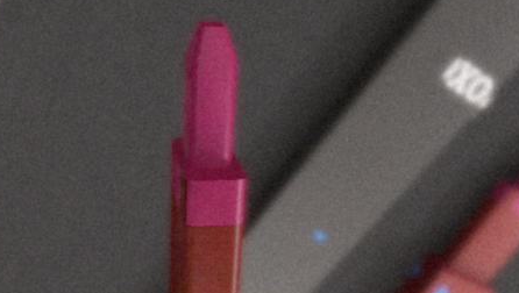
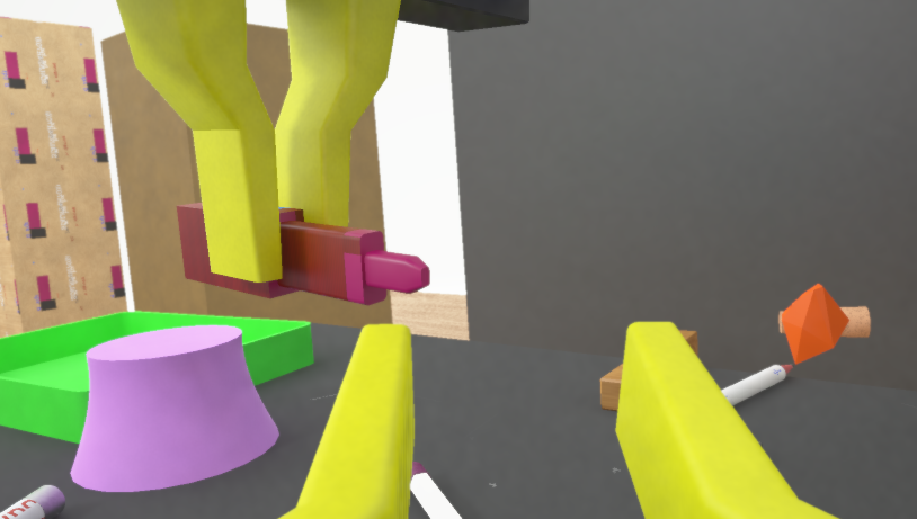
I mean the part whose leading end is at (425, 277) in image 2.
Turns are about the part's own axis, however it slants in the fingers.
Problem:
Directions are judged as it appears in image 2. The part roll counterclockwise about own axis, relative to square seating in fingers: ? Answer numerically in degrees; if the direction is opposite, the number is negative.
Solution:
3
